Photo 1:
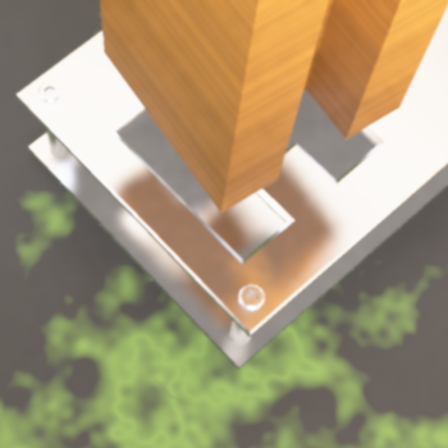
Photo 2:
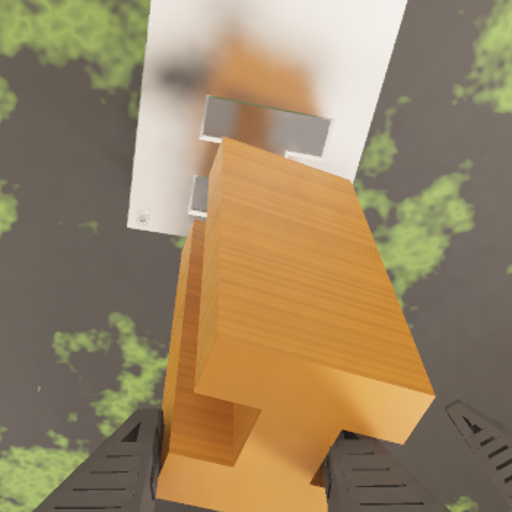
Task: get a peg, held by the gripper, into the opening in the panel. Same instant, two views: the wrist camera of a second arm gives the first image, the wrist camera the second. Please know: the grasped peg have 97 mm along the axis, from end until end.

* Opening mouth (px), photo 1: [246, 135]
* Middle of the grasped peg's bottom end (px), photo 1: [249, 79]
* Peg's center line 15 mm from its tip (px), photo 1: [258, 32]
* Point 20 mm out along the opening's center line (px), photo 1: [256, 86]
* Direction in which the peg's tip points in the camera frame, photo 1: [0.01, 0.33, 0.94]
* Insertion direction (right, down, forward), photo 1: [0.01, 0.33, 0.94]
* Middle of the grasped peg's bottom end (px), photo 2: [264, 217]
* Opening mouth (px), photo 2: [258, 168]
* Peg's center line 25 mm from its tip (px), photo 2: [267, 257]
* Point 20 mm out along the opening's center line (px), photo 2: [261, 192]
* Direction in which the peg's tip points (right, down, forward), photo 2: [-0.05, -0.53, 0.84]
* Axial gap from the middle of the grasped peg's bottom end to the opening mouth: 28.6 mm
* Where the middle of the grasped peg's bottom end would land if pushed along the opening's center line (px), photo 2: [260, 180]
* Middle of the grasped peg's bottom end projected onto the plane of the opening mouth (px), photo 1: [236, 151]
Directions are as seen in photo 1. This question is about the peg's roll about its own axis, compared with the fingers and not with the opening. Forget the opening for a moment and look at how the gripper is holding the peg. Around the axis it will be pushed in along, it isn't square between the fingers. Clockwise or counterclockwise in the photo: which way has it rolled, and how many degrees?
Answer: clockwise, 20 degrees
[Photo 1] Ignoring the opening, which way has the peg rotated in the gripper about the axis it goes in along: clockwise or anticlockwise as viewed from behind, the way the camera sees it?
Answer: clockwise
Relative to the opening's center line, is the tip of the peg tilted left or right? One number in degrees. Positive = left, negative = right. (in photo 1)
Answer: 0
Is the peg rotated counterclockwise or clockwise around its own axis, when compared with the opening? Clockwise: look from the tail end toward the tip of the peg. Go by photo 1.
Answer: Clockwise
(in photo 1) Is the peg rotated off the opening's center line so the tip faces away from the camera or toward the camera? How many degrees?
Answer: 0°
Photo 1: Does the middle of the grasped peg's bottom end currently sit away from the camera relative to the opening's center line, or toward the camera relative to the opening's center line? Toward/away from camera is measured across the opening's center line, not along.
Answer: Toward
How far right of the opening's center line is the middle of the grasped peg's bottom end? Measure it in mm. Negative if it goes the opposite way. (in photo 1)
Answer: -1.5
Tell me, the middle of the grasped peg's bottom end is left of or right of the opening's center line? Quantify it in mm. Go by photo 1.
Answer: 1.5 mm left
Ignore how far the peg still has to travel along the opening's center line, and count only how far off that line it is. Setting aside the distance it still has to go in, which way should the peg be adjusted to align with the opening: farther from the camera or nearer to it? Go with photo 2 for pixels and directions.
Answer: Nearer
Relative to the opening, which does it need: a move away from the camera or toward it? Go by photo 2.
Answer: toward
